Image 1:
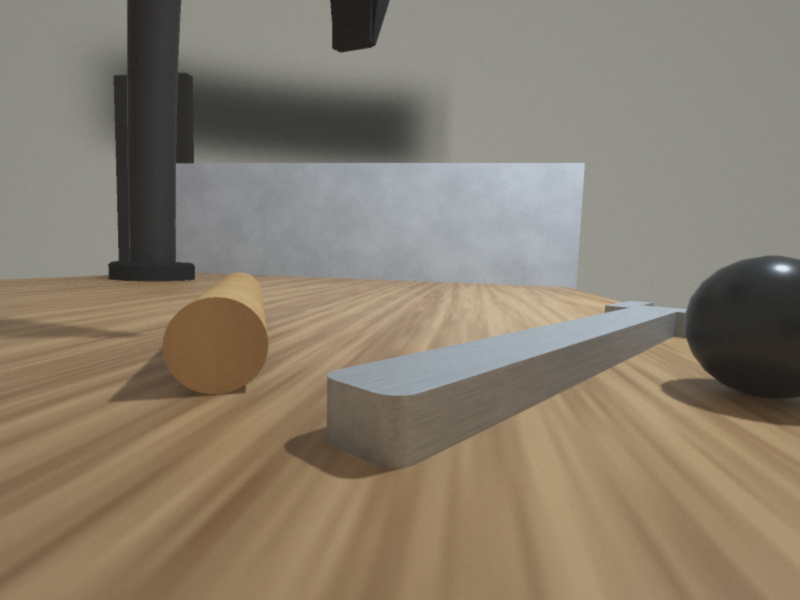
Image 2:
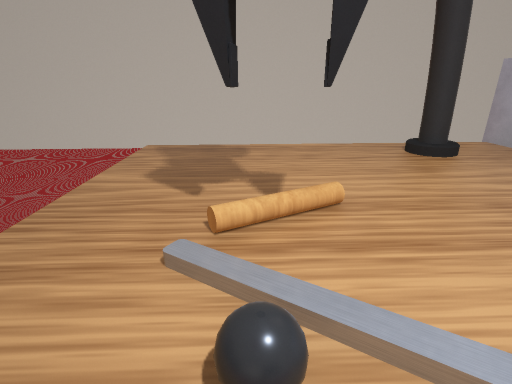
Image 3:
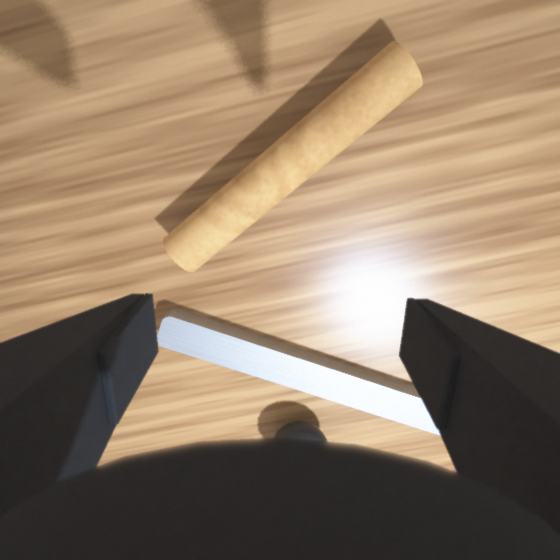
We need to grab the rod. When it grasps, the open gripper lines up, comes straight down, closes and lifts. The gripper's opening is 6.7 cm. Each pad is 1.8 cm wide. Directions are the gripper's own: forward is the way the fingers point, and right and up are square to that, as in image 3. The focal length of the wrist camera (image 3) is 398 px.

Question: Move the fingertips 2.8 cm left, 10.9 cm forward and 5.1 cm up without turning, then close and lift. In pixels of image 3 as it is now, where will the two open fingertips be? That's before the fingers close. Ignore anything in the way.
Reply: [155, 126] and [293, 128]

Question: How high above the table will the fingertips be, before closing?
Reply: 1.2 cm

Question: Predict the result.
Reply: A finger hits the rod on the way in.
